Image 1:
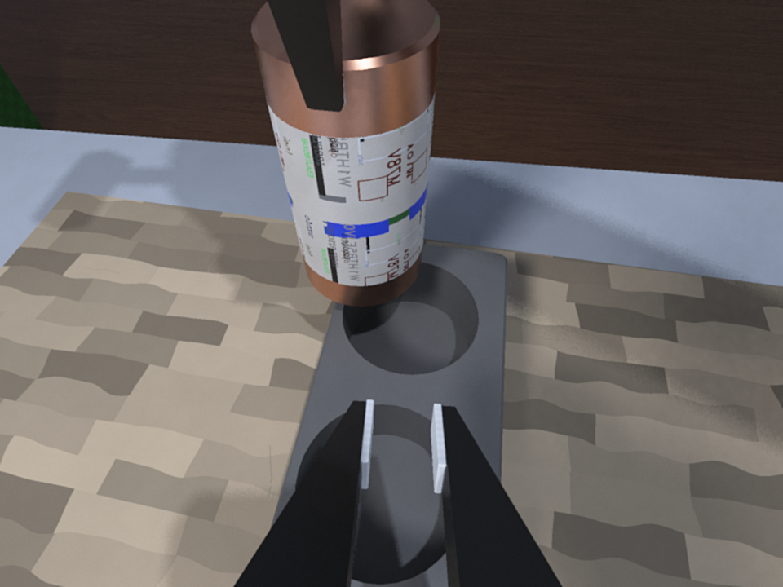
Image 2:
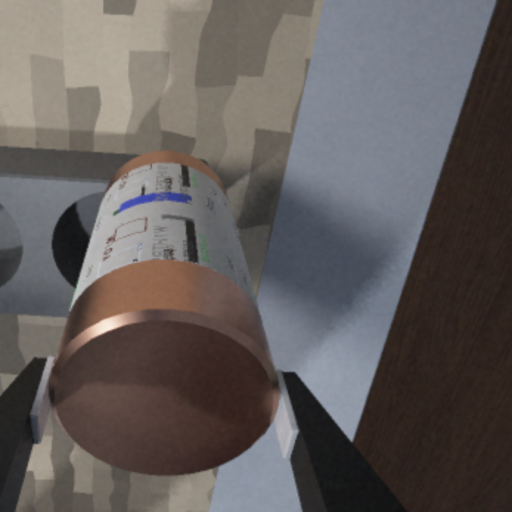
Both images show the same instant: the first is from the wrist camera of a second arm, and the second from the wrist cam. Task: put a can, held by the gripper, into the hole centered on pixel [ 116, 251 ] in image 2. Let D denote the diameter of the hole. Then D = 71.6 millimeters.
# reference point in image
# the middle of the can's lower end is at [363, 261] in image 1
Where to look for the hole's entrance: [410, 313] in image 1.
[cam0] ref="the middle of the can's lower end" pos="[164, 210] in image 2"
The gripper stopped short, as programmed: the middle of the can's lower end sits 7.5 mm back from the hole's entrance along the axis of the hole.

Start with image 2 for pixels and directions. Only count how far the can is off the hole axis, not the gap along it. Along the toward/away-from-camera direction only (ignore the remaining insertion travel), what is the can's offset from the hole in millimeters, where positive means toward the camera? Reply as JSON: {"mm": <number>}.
{"mm": 31}
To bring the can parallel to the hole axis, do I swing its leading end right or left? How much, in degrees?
0 degrees
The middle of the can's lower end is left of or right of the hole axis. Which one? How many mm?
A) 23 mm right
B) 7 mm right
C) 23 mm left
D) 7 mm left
A
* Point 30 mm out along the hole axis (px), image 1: [412, 278]
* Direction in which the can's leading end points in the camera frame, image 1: [0.01, 0.59, 0.80]
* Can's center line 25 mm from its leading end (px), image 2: [164, 233]
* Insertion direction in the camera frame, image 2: [0.04, -0.50, 0.87]
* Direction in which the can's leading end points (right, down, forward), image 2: [0.04, -0.50, 0.87]
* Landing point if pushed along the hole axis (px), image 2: [165, 204]
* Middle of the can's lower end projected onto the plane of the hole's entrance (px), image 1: [364, 269]
